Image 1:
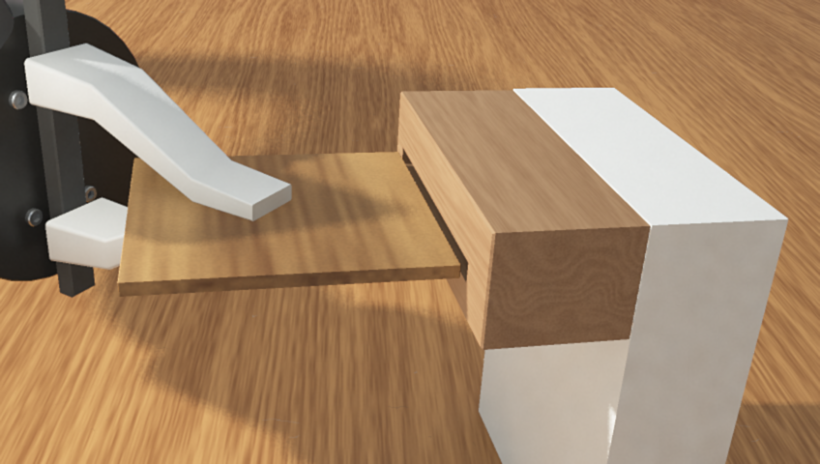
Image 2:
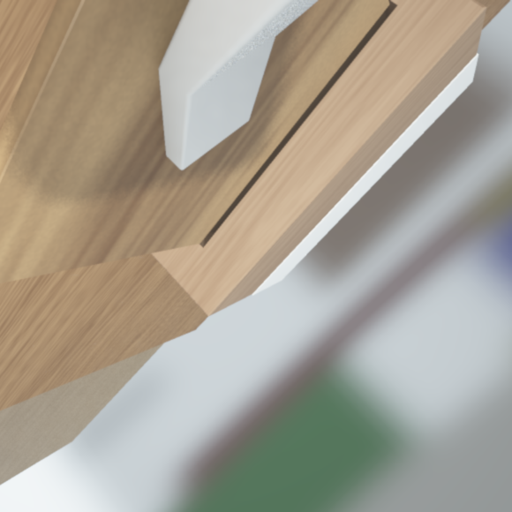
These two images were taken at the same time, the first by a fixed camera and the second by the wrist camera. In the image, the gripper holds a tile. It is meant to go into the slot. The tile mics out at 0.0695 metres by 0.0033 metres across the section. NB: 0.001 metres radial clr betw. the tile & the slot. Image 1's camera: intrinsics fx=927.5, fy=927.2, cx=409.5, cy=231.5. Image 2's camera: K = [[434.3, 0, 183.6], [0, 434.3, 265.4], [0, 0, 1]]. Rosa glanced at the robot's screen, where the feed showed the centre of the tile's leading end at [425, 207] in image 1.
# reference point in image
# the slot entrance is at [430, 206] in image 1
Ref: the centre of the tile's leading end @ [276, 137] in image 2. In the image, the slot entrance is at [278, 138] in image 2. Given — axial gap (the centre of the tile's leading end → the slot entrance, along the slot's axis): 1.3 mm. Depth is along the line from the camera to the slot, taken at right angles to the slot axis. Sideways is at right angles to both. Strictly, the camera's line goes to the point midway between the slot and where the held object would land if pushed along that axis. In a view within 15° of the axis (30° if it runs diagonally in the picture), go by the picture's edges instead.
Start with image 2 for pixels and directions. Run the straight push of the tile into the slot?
Yes. It's lined up and straight, so push it straight in.
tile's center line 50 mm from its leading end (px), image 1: [226, 214]
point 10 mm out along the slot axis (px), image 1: [392, 208]
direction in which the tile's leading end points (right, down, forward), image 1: [0.98, -0.04, 0.21]
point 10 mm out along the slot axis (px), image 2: [264, 133]
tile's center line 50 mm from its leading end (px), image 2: [165, 100]
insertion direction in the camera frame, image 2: [0.51, -0.14, 0.85]
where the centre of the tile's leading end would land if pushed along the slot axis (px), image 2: [278, 138]
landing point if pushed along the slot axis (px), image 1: [430, 206]
